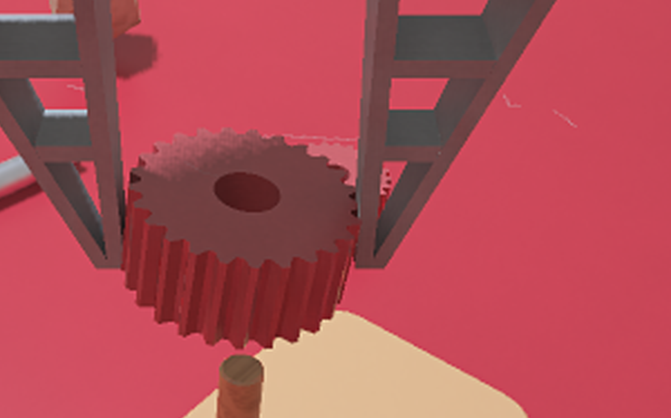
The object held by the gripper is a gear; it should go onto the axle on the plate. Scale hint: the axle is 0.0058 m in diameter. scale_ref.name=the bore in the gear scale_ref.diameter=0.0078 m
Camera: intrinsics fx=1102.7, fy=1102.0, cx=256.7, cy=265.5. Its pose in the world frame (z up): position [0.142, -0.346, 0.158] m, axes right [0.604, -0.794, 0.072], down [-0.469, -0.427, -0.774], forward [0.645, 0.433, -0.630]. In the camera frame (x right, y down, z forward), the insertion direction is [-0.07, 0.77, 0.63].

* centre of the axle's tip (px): [242, 367]
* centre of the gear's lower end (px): [232, 271]
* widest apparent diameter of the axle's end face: 45 px
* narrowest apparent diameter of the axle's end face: 31 px
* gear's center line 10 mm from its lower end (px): [244, 206]
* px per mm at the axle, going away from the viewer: 5.5
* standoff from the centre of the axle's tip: 13.5 mm
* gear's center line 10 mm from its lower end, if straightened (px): [237, 205]
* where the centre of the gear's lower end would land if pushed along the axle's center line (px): [226, 351]

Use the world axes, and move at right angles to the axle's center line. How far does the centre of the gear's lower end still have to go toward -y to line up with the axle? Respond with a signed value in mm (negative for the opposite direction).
3.3

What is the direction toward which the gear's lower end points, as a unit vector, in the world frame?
[-0.05, 0.06, -1.00]

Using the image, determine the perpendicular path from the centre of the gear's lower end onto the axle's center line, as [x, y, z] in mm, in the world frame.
[-1.0, -3.3, 0.0]

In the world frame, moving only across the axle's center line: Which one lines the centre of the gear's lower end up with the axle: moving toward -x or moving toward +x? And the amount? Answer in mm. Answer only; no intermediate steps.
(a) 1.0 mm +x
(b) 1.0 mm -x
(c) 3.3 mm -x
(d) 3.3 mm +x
b

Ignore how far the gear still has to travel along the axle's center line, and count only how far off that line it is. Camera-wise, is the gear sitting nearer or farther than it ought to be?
farther

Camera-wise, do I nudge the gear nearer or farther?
nearer
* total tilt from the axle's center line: 5°
